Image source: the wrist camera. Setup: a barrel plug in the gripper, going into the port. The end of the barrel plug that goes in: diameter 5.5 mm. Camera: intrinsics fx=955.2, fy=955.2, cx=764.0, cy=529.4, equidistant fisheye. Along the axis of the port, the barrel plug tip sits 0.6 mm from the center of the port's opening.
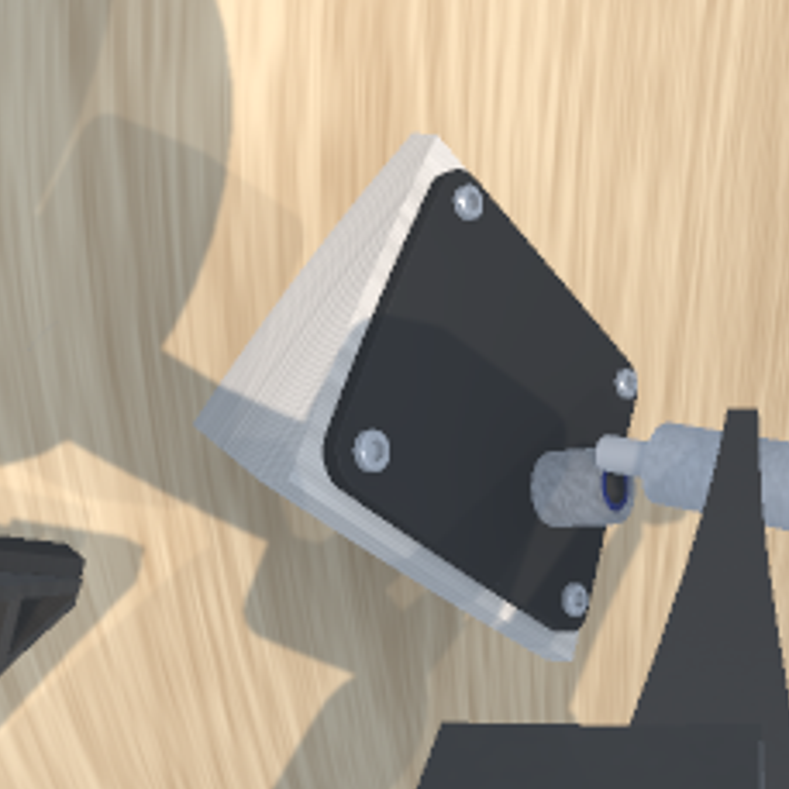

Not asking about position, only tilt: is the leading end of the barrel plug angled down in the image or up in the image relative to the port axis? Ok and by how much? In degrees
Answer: Up, 13°
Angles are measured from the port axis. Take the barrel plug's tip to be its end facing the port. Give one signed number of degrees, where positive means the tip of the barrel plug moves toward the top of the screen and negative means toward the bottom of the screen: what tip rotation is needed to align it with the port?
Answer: -13
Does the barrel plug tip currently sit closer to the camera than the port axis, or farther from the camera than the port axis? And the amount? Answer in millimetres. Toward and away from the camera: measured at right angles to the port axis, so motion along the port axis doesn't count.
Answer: Closer, 4.5 mm
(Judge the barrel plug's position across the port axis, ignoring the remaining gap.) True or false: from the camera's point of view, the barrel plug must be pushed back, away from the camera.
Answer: True
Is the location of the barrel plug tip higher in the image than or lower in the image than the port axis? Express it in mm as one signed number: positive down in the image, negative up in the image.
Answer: -5.4
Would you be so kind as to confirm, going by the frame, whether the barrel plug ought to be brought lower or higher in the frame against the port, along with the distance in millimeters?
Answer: Lower, 5.4 mm
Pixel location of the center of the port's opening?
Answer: (615, 485)
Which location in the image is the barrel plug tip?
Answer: (601, 451)
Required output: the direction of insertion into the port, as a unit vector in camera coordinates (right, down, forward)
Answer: [-0.92, 0.03, 0.39]
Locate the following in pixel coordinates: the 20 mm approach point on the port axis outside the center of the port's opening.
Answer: (730, 478)
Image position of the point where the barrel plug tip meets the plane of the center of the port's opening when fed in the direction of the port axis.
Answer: (597, 452)
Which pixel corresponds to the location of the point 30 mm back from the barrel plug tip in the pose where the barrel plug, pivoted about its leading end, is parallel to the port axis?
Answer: (783, 437)
